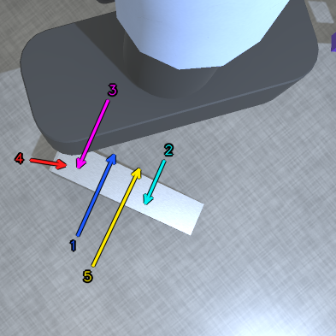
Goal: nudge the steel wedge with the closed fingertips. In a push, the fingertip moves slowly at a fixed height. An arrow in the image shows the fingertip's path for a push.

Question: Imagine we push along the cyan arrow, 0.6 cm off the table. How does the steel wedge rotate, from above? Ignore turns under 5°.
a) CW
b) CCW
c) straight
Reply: a
